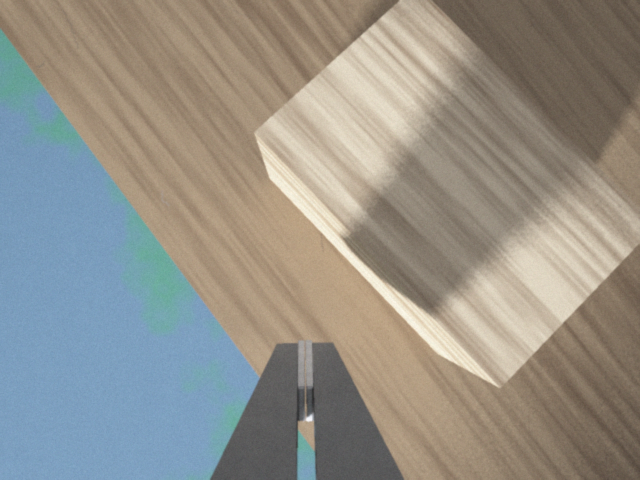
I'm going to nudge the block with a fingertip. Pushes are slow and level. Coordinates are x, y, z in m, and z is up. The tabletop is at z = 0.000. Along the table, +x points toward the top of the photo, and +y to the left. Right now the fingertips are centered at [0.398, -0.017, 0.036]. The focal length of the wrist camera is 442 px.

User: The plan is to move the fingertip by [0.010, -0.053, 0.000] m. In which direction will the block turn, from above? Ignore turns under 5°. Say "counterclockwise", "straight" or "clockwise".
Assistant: counterclockwise
